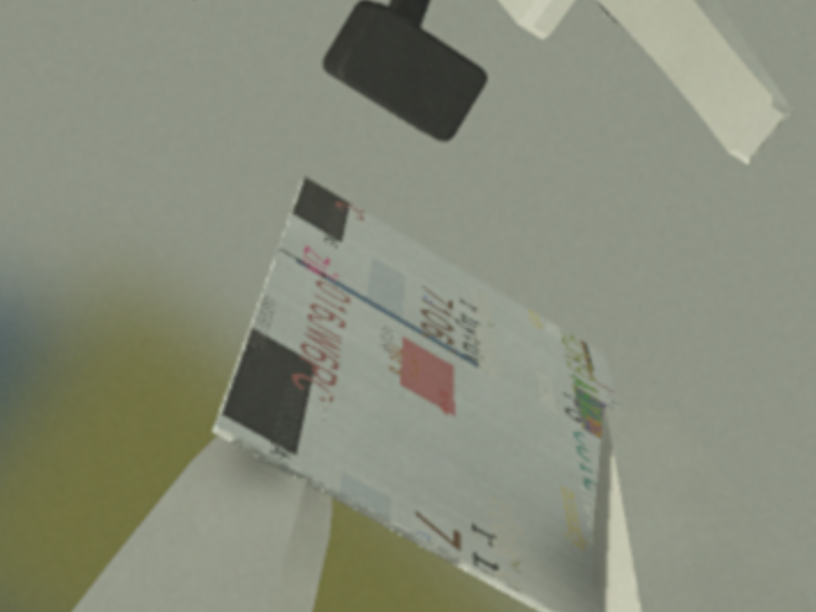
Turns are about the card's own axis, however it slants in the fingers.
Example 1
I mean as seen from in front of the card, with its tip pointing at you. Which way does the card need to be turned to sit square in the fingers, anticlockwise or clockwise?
clockwise
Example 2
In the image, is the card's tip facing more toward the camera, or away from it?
away
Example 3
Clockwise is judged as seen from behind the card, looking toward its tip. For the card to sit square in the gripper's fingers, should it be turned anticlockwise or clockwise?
anticlockwise
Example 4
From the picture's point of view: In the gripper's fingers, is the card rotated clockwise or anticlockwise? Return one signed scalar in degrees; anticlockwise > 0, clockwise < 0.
-30
